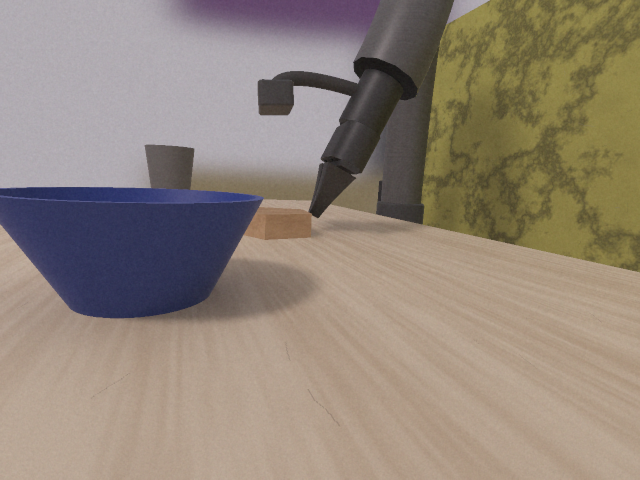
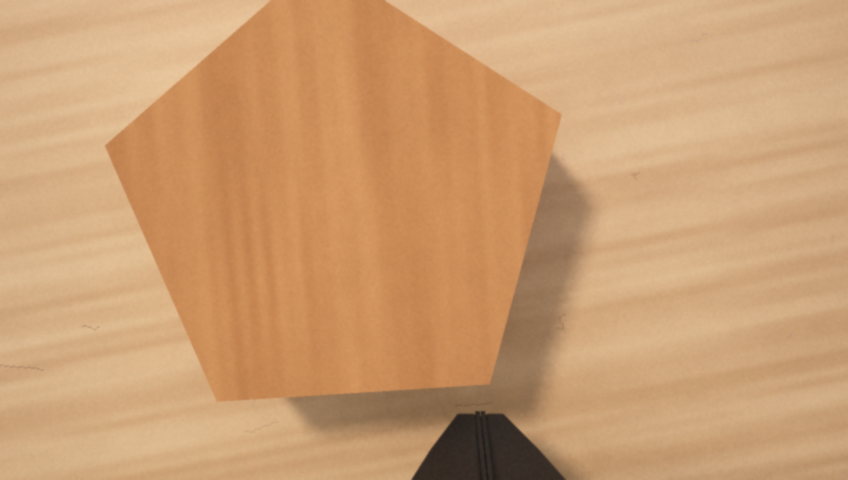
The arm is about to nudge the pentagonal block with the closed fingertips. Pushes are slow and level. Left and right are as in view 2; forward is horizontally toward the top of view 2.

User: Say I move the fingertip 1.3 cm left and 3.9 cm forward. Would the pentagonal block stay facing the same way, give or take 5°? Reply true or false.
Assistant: false
